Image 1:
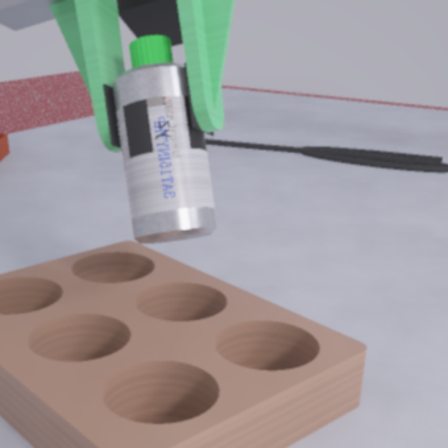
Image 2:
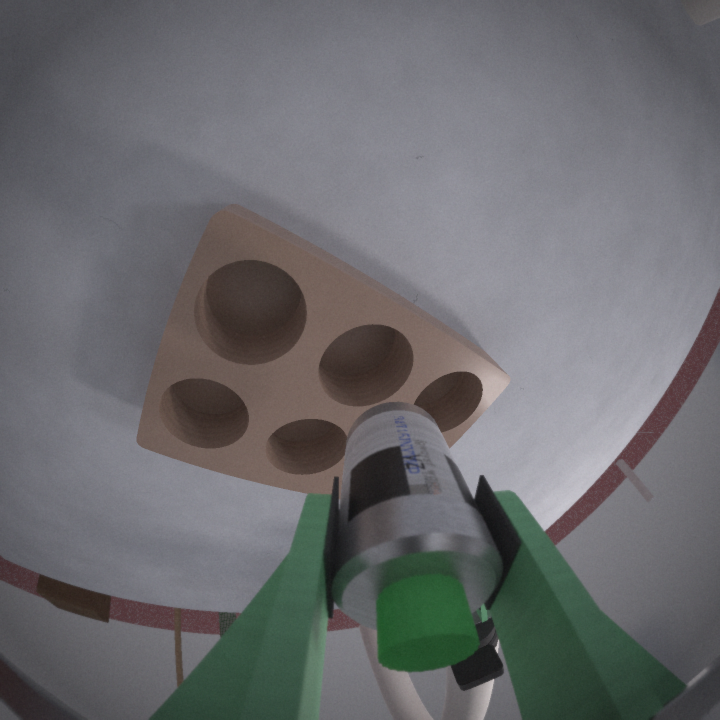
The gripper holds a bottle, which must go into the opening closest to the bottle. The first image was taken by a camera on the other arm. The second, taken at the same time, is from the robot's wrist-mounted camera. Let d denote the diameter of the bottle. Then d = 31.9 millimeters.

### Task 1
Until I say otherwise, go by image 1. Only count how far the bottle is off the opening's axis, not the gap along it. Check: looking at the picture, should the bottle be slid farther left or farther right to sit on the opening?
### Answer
Farther right

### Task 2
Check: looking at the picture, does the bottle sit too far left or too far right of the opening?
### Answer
Too far left

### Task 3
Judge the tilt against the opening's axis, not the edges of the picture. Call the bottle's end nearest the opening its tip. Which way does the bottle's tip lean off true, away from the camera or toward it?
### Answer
Toward

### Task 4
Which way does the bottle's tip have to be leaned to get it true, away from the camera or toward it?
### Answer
Away

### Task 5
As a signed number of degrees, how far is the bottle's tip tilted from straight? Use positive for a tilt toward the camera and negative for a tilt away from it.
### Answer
+23°

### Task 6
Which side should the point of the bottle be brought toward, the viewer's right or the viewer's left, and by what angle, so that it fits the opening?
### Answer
The viewer's left, 7°

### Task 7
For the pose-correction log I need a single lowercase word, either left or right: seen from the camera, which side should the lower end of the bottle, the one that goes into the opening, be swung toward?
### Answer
left

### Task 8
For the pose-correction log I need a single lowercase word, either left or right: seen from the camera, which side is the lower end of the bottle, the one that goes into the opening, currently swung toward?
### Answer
right

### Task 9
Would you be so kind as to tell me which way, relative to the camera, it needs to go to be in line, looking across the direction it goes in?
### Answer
Away from the camera

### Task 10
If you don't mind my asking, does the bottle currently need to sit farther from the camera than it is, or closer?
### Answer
farther

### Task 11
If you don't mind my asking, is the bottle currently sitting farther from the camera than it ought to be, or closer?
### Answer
closer
